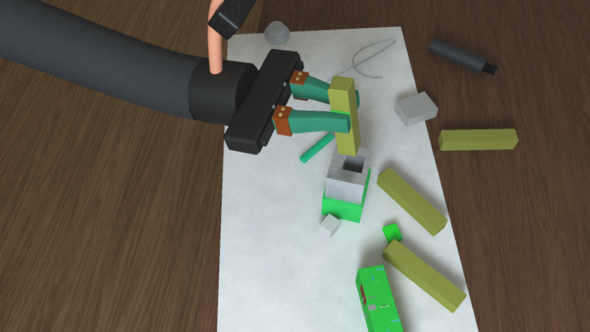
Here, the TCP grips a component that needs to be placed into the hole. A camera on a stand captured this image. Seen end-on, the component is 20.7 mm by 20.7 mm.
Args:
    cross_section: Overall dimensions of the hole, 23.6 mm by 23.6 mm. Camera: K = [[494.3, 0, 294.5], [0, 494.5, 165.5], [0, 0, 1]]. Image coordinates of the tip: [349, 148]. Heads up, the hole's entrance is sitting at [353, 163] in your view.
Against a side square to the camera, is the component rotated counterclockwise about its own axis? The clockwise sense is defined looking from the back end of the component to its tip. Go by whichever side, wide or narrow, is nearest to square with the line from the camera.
No
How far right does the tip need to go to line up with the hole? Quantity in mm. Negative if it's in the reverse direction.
6.9
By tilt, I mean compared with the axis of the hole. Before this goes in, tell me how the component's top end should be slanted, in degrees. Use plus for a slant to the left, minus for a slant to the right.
-9°
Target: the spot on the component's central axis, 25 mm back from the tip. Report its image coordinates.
[347, 134]
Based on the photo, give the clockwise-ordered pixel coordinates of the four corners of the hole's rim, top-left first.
[346, 153], [365, 157], [361, 173], [341, 169]
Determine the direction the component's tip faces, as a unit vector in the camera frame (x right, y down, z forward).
[0.17, 0.59, 0.79]
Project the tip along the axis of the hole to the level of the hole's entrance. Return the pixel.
[348, 161]
